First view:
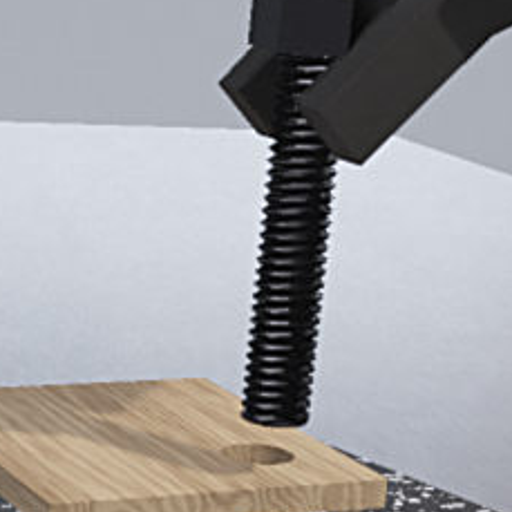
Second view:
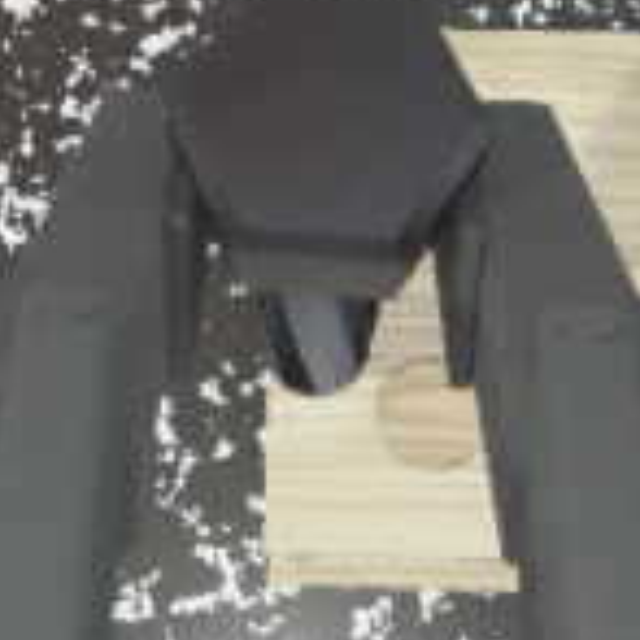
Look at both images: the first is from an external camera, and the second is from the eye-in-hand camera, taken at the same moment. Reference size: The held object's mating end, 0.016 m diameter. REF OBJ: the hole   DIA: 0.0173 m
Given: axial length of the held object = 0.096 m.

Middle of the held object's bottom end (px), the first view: [274, 419]
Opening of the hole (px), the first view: [258, 453]
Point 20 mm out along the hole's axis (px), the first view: [265, 371]
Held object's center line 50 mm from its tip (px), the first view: [298, 196]
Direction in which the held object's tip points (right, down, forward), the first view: [-0.09, 0.95, 0.29]
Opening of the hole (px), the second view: [432, 413]
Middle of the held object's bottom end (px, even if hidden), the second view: [315, 344]
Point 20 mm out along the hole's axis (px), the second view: [444, 386]
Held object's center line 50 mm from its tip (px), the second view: [320, 251]
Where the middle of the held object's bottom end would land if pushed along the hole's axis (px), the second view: [313, 364]
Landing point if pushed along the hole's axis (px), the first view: [268, 478]

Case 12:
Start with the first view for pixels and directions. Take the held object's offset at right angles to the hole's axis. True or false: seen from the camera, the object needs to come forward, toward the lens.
False

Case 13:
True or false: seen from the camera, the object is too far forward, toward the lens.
True

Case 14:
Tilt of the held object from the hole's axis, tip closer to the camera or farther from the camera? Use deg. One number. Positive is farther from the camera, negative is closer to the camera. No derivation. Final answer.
0

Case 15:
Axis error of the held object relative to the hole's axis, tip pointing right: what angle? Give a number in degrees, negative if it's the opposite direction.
-1

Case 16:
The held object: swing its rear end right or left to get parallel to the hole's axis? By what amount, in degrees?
Left, 1°
